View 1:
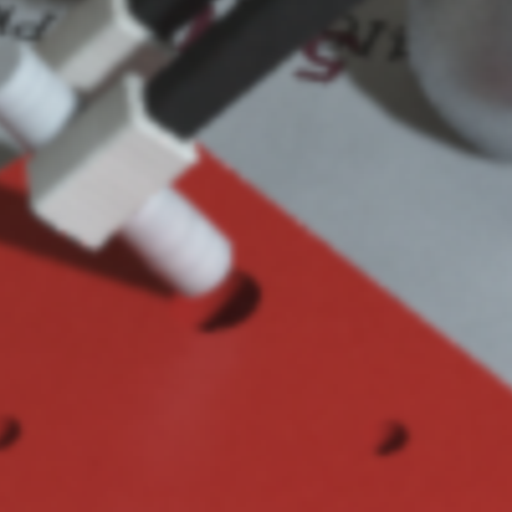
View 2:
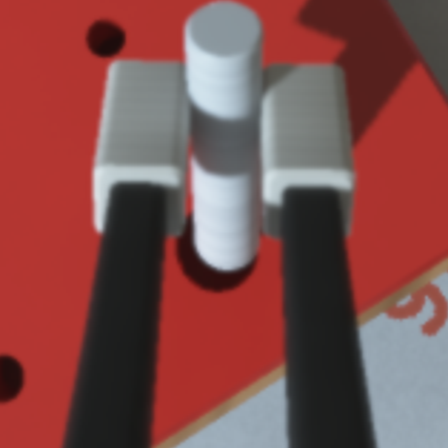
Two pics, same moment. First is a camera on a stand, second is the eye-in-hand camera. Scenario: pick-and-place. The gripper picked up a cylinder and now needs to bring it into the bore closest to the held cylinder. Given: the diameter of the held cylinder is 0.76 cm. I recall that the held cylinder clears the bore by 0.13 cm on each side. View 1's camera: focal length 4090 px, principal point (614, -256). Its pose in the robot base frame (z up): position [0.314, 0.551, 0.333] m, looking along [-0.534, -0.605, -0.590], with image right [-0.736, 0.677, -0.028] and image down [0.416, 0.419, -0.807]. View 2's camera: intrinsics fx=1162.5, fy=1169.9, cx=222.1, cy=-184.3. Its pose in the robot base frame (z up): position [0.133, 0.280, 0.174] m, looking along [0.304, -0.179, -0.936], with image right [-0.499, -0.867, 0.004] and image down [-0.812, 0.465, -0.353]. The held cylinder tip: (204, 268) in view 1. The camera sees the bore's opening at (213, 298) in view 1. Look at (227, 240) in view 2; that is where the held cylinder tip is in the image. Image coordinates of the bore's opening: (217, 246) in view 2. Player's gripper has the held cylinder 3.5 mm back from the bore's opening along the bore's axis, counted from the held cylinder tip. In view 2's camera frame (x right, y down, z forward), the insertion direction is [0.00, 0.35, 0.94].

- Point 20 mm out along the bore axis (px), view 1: (197, 160)
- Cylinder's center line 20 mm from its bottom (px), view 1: (96, 165)
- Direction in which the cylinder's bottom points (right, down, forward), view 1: [0.50, 0.62, 0.60]
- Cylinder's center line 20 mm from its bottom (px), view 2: (226, 139)
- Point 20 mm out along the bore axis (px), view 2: (217, 244)
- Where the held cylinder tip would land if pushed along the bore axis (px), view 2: (227, 241)
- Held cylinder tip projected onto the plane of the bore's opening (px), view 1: (206, 291)
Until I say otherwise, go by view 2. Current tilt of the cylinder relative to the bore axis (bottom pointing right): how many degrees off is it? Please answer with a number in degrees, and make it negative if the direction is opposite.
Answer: 1
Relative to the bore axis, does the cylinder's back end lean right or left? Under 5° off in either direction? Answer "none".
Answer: none
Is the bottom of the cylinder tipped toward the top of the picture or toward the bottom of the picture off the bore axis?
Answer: Down
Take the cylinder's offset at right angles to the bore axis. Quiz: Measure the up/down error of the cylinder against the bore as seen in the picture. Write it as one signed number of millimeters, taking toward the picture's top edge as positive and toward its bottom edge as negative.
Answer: +0.6 mm
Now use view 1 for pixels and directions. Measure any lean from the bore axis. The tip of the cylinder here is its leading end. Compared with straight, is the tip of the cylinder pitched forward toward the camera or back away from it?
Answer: The tip is pitched back away from the camera.
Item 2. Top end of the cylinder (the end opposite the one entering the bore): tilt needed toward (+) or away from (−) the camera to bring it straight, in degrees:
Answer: -3°
